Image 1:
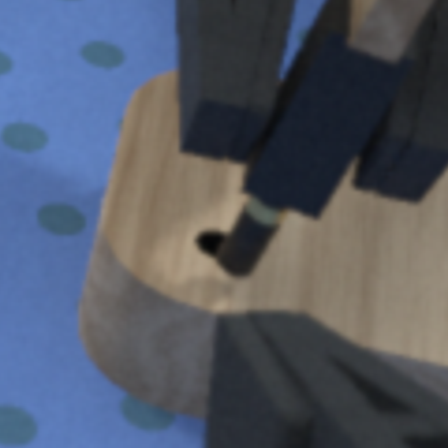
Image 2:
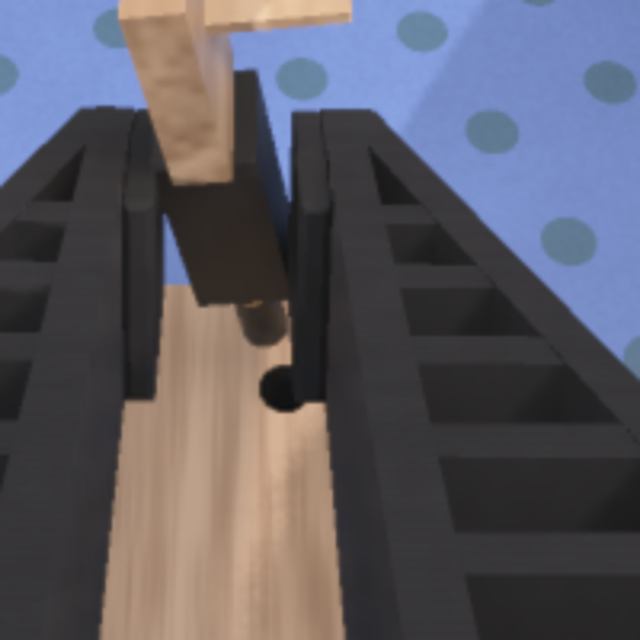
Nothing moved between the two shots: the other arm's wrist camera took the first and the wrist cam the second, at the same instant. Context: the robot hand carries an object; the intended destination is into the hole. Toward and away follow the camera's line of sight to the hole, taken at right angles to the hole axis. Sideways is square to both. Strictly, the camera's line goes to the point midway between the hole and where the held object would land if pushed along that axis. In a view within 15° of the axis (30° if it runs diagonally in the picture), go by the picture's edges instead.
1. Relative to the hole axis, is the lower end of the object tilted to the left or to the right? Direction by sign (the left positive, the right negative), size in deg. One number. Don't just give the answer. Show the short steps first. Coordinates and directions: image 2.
Lower end at (265,328)
30 mm back along its center line: (198,97)
If it were straight, that would be at (277,97)
The difference has a component of 78.5 px to the left
At about 16.13 px/mm, that's 78.5 / 16.13 = 4.9 mm
Its rear end leans asin(4.9 / 30) = 9° that way, so its lower end points to the right
Final answer: -9

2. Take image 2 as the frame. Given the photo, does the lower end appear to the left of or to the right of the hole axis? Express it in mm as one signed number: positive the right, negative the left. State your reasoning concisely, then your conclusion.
Lower end at (265,328), hole at (285,388)
Gap along the axis ≈ 1.7 mm
Pushed straight in, it lands at (265,338)
Its miss has a component of 23.0 px to the left
Scale that way ≈ 13.16 px/mm
Offset = 23.0 / 13.16 = 1.7 mm
Final answer: -1.7

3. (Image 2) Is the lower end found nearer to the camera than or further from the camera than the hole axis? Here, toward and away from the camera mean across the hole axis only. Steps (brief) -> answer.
Image 2: lower end at (265,328), hole at (285,388)
Image 1: lower end at (234,264), hole at (217,244)
Let g be the gap along the axis, d the offset away from image 2's camera, and s the offset to the right in image 2
s ≈ -1.7 mm
In image 2 it looks 4.4 mm out along the axis: 0.44 g + 0.9 d + 0.01 s = 4.4
In image 1 it looks -1.2 mm out along the axis: 0.77 g - 0.64 d - 0.02 s = -1.2
Solving: g = 1.8 mm, d = 4.0 mm
Final answer: further
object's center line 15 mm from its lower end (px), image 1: (306,139)
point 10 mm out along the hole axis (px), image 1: (243,158)
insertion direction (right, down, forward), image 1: [-0.07, 0.73, 0.68]
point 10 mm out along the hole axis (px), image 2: (289,325)
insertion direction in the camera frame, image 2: [-0.02, 0.60, 0.80]
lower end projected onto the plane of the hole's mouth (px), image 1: (229,278)
